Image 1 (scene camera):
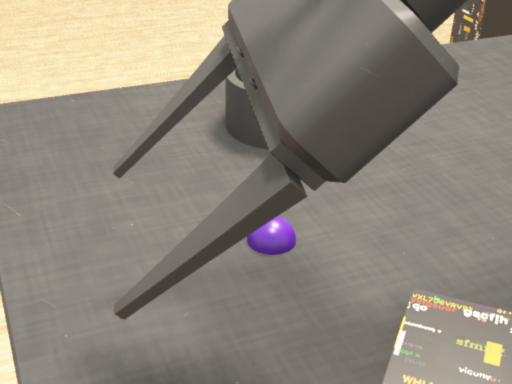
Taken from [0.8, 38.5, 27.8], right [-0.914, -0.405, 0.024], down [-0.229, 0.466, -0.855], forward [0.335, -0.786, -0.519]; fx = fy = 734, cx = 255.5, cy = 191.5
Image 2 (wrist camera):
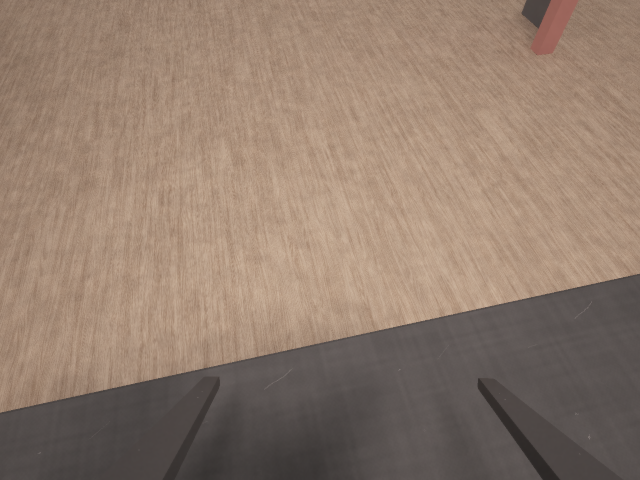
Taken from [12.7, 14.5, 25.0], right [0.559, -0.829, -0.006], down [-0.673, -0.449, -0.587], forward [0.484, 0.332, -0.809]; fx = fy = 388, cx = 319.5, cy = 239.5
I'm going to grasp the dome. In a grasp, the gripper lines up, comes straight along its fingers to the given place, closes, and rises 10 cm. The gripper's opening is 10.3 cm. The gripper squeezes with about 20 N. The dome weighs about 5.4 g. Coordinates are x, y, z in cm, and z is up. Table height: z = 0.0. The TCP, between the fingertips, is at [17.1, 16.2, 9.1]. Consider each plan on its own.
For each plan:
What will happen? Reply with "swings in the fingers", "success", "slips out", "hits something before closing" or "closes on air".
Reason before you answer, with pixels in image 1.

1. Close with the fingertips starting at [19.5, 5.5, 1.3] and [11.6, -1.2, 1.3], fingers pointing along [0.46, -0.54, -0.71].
Open fingertips: [188, 239] and [341, 217]
Their height above the table: 1.3 cm
Way in: clear.
The fingers overlap it by 0.4 cm from their tips.
They meet a corner or a slope.
That's too steep for friction to hold.
Answer: slips out

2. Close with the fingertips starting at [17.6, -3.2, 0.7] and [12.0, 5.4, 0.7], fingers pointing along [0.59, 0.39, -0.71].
Open fingertips: [268, 190] and [300, 278]
Their height above the table: 0.7 cm
Way in: clear.
The fingers overlap it by 0.6 cm from their tips.
They meet a corner or a slope.
That's too steep for friction to hold.
Answer: slips out
